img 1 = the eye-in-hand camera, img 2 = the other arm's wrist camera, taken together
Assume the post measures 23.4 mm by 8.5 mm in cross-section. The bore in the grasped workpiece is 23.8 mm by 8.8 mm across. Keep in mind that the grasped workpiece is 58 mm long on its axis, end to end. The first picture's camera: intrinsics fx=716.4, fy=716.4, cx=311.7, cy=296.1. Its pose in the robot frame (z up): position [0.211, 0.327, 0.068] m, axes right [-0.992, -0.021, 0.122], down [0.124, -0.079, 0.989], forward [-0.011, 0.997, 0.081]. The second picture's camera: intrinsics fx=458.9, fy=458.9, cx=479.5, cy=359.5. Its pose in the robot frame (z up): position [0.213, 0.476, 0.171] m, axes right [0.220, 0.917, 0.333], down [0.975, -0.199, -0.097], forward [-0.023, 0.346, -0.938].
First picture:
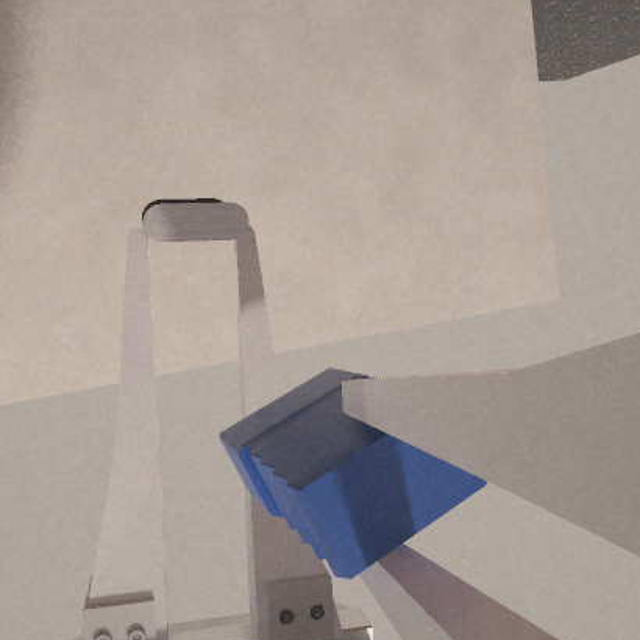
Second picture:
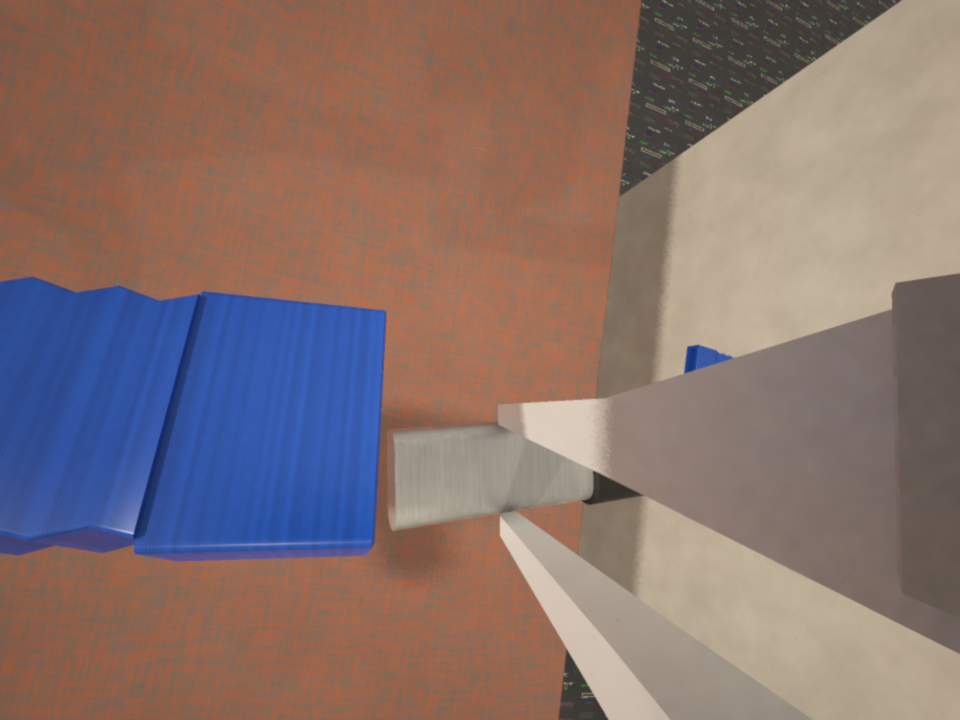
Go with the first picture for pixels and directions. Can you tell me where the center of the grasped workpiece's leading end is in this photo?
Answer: (291, 427)

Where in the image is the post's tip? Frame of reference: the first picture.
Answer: (196, 222)

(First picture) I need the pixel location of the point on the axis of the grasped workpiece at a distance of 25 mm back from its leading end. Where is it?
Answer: (326, 447)

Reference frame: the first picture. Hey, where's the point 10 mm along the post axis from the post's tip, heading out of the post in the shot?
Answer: (199, 223)

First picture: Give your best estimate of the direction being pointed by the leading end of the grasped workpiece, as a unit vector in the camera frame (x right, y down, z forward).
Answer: [-0.29, 0.03, 0.96]

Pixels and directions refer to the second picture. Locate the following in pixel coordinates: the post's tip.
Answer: (391, 479)

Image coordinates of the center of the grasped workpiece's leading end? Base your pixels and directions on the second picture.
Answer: (377, 431)

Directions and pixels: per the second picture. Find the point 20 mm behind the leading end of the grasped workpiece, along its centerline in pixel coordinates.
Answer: (208, 424)

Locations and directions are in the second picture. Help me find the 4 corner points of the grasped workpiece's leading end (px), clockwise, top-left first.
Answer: (387, 307), (374, 547), (366, 556), (378, 355)

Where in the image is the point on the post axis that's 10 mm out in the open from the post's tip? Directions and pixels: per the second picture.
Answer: (346, 484)

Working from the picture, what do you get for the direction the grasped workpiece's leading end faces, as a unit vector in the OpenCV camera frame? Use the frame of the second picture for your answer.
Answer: [0.96, 0.08, 0.26]

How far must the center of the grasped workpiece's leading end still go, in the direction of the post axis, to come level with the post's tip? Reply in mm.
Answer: 12 mm

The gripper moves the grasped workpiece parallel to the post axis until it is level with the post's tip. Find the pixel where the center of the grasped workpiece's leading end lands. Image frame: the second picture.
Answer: (459, 425)

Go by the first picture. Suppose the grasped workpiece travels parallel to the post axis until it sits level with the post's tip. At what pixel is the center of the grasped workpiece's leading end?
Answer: (282, 413)

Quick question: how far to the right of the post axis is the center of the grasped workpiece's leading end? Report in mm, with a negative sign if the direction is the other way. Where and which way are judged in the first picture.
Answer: 19

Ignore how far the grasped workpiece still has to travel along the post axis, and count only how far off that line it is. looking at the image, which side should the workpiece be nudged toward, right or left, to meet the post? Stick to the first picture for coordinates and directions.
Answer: left

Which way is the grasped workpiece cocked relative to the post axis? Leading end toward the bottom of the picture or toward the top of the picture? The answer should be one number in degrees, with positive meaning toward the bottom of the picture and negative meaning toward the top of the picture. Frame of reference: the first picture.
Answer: 8

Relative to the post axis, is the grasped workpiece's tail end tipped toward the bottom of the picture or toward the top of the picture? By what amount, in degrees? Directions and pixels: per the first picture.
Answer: Up, 8 degrees

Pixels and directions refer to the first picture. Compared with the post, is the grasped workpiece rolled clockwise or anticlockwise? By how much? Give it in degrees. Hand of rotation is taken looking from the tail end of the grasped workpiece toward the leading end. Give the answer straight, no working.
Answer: Anticlockwise, 25 degrees

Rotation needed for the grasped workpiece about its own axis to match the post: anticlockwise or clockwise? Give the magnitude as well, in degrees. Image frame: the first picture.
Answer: Clockwise, 25 degrees

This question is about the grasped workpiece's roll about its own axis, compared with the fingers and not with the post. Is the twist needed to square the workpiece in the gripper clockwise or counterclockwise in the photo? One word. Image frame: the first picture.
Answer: clockwise

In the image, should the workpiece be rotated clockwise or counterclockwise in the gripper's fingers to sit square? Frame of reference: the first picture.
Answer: clockwise

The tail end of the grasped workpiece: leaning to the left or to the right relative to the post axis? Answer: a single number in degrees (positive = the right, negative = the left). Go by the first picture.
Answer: 5

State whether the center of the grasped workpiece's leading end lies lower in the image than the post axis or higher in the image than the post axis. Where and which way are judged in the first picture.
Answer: Lower

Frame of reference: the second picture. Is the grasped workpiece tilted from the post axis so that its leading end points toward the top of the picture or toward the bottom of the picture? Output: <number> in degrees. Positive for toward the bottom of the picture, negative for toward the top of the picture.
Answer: 7
